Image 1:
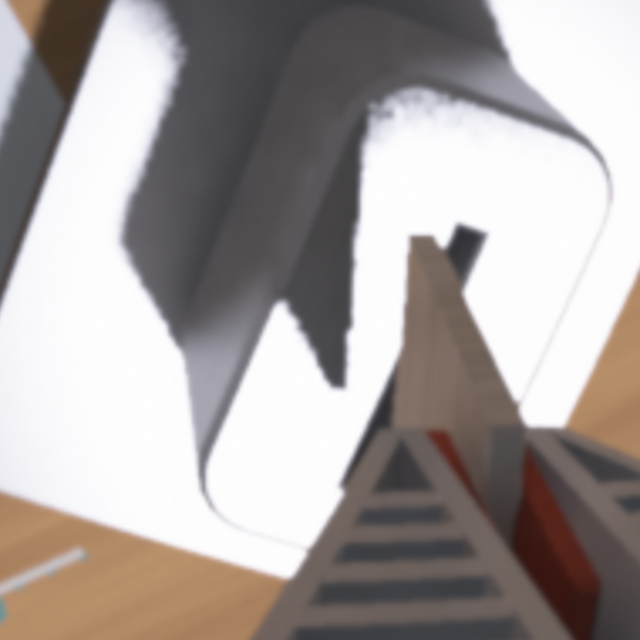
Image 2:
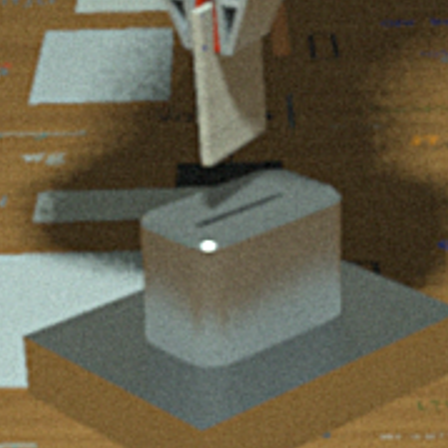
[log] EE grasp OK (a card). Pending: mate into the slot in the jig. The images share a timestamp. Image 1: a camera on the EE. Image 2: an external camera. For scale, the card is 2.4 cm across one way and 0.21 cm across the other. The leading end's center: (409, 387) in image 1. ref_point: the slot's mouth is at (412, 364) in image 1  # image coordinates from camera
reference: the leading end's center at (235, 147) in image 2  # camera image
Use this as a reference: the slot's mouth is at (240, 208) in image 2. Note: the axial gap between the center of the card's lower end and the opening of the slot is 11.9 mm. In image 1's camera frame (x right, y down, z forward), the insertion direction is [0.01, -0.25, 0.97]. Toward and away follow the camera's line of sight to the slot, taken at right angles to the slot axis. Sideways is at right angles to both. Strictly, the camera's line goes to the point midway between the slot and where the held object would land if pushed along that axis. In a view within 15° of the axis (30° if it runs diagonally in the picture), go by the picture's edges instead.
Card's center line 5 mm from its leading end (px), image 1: (418, 416)
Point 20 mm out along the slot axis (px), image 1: (464, 480)
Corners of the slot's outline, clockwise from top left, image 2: (192, 222), (278, 190), (286, 193), (200, 226)
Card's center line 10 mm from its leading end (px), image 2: (232, 101)
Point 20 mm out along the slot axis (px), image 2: (237, 117)
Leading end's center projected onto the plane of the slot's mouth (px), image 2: (236, 200)
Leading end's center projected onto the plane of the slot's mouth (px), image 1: (381, 324)

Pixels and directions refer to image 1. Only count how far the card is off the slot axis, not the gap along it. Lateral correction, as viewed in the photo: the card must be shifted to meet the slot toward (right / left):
Right

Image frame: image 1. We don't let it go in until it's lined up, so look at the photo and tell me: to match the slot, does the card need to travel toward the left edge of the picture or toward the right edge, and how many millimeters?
Toward the right edge, 0.9 mm

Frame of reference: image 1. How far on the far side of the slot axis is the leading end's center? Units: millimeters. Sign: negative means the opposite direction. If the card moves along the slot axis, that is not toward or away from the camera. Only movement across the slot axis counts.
-4.4

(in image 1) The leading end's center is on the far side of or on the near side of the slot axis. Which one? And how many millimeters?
Near side, 4.4 mm

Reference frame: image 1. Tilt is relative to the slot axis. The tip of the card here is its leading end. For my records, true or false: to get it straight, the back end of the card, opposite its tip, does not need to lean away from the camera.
False

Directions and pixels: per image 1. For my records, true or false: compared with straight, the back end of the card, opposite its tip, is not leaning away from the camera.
True

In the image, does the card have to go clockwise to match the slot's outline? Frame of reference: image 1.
Yes.

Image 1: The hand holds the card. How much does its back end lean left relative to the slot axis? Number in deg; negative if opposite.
2
